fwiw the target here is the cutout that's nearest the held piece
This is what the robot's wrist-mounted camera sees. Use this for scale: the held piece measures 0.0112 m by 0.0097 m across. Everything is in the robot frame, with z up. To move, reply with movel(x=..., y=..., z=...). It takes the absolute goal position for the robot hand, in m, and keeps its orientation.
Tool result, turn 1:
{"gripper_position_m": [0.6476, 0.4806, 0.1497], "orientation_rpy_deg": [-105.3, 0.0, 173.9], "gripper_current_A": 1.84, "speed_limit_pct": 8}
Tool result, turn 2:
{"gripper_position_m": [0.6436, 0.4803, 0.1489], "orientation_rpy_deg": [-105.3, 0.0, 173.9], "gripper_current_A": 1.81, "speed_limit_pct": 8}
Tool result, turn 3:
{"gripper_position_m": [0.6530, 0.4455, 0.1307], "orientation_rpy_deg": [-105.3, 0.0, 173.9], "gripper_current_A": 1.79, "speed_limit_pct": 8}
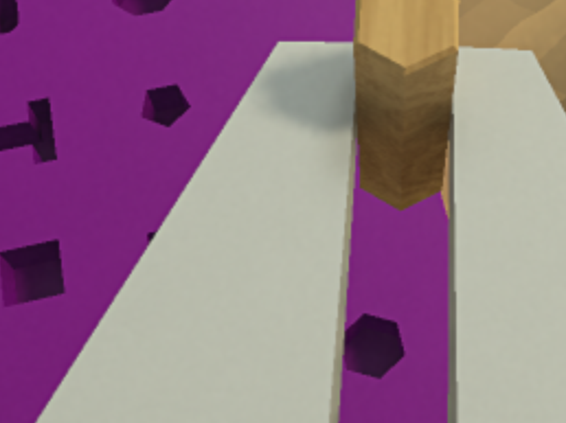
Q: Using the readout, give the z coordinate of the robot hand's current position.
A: 0.1307
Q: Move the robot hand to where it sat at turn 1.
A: movel(x=0.6476, y=0.4806, z=0.1497)
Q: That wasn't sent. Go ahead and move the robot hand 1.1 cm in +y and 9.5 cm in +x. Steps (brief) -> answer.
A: Now at [0.6530, 0.4455, 0.1307]
Move by [0.0950, 0.0110, 0.0000]
x: 0.6530 + 0.0950 = 0.7480
y: 0.4455 + 0.0110 = 0.4565
z: 0.1307 + 0.0000 = 0.1307
=> movel(x=0.7480, y=0.4565, z=0.1307)
